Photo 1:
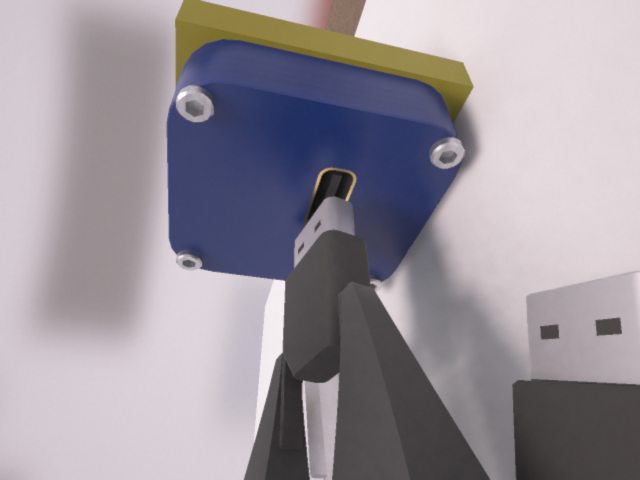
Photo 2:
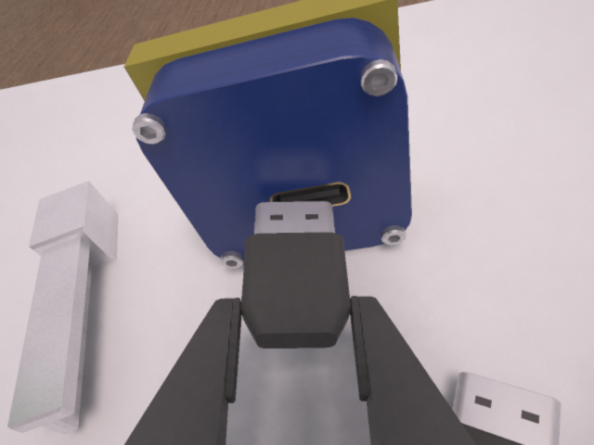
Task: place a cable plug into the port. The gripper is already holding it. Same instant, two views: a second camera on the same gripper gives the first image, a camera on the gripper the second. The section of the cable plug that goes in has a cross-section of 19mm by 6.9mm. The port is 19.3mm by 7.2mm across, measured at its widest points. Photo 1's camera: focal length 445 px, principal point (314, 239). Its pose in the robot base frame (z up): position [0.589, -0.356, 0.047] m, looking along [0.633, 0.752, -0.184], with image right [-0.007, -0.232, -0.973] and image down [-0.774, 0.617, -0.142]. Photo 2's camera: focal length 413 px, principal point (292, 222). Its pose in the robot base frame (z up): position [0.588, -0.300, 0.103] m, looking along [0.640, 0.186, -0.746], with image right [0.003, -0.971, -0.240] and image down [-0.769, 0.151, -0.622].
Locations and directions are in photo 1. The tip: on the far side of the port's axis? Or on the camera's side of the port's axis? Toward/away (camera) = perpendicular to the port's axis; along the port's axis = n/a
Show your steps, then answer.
Photo 1: tip at (322, 224), port at (328, 201)
Photo 2: tip at (294, 210), port at (310, 198)
Let g be the gap along the axis, d the offset away from photo 1's camera, and s the offset to the right in photo 1
s ≈ -1.6 mm
In photo 1 it looks 5.2 mm out along the axis: 0.71 g + 0.7 d + 0.01 s = 5.2
In photo 2 it looks -4.2 mm across the axis (right is positive): -0.9 d + 0.43 s = -4.2
Solving: g = 3.5 mm, d = 3.9 mm
So: far side
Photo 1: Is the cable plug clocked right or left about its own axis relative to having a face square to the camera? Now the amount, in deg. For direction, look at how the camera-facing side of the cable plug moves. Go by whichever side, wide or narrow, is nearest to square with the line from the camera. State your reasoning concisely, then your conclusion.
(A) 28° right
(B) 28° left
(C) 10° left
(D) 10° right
Across its tip, its midline runs from (309, 220) to (335, 229)
Square to the camera, that would run from (307, 225) to (337, 224)
So it's rolled about 28° right
So: A
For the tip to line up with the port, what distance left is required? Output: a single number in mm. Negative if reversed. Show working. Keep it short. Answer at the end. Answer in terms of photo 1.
Tip at (322, 224), port at (328, 201)
Gap along the axis ≈ 3.5 mm
Pushed straight in, it lands at (322, 213)
Its miss has a component of 6.9 px left
Scale that way ≈ 4.29 px/mm
Offset = 6.9 / 4.29 = 1.6 mm
So: -1.6
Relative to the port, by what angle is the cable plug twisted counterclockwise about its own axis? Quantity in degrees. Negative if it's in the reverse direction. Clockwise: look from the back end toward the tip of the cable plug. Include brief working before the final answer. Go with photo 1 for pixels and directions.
Across its tip, its midline runs from (309, 220) to (335, 229)
Matched to the port, that would run from (307, 222) to (336, 226)
So it's rolled about 13° clockwise
So: -13
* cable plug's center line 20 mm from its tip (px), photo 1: (324, 298)
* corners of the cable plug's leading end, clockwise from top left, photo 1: (328, 193), (356, 203), (317, 251), (291, 244)
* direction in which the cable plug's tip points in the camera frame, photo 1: [-0.01, -0.77, 0.64]
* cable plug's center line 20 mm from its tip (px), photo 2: (295, 278)
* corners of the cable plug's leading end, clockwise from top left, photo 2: (255, 201), (332, 200), (331, 218), (257, 220)
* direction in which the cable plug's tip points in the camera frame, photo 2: [-0.01, -0.77, 0.64]
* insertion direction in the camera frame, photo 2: [-0.01, -0.77, 0.64]
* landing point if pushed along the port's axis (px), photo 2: (293, 200)
